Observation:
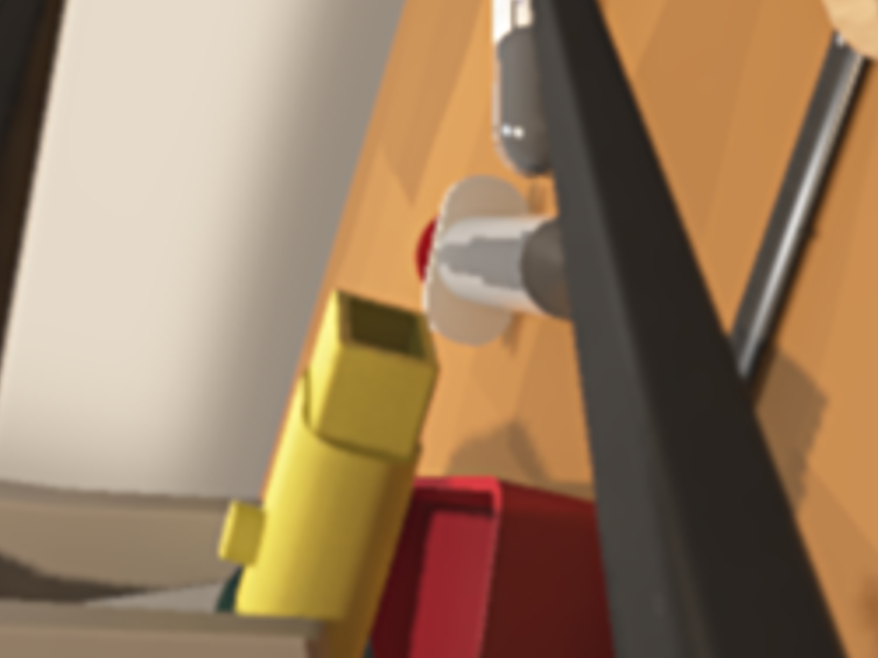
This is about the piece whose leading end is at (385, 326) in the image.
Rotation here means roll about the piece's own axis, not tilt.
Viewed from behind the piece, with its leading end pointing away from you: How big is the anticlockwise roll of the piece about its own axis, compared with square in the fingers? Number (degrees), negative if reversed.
-13

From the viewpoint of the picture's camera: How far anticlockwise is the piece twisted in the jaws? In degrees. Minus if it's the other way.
13

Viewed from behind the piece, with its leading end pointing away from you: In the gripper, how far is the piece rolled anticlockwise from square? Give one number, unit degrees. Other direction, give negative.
-13

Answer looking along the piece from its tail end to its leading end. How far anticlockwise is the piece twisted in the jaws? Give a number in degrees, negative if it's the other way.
-13
